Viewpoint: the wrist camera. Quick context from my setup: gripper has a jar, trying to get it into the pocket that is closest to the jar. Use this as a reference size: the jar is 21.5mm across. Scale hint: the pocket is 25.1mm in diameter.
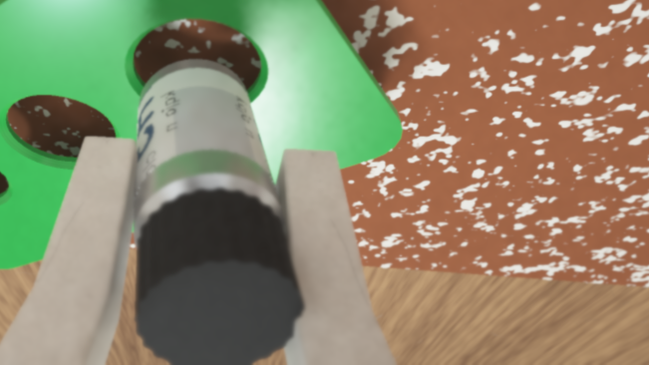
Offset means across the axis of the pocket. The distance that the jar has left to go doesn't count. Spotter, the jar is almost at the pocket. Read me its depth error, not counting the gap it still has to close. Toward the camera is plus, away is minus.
-5.3 mm

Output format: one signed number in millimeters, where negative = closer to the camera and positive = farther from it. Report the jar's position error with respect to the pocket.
5.3

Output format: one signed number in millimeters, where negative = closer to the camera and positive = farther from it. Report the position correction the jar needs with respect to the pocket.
-5.3

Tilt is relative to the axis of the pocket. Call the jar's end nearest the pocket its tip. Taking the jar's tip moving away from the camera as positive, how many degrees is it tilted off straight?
18°

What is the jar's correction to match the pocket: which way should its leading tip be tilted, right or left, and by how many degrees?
Right, 6 degrees
